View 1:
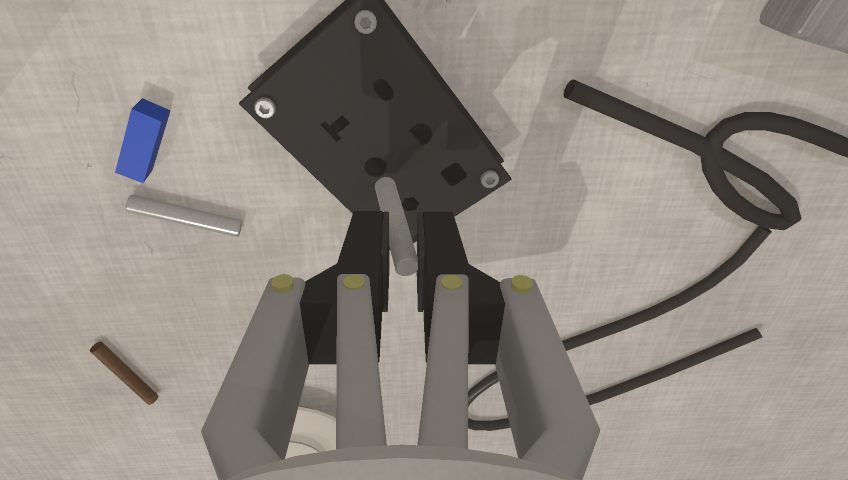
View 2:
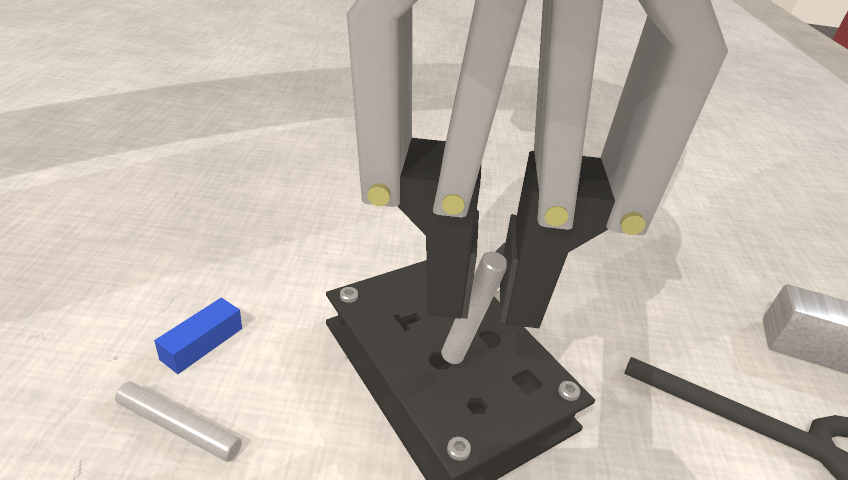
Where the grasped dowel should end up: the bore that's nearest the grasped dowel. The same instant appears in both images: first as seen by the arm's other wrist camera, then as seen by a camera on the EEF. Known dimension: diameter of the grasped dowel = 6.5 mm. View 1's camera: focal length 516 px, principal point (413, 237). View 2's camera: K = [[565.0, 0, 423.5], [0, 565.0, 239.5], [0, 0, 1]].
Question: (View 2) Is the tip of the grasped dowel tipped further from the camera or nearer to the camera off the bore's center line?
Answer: Further
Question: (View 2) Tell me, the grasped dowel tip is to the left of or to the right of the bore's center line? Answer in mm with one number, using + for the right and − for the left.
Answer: 3.0
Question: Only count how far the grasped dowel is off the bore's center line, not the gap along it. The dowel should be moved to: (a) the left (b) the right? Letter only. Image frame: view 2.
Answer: a
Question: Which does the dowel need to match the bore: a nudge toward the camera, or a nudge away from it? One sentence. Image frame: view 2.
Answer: It needs a nudge away from the camera.
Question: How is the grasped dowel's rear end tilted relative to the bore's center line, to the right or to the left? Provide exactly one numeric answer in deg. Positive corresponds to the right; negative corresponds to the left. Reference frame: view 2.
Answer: 8
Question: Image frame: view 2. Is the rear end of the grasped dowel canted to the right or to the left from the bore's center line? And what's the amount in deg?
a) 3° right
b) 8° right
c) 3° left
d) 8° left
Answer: b
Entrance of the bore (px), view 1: (375, 167)
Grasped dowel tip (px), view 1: (385, 185)
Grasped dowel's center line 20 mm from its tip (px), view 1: (395, 224)
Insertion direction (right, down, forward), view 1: [-0.06, -0.59, 0.81]
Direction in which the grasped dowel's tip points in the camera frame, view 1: [-0.19, -0.64, 0.75]
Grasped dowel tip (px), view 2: (452, 355)
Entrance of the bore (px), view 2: (440, 359)
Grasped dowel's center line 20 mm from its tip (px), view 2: (473, 309)
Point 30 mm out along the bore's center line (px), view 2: (455, 283)
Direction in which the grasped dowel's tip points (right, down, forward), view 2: [-0.24, 0.72, 0.65]
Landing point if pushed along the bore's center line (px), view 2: (449, 369)
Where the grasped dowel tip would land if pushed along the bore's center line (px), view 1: (384, 175)
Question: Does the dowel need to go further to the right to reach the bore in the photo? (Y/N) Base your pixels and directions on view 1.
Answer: N
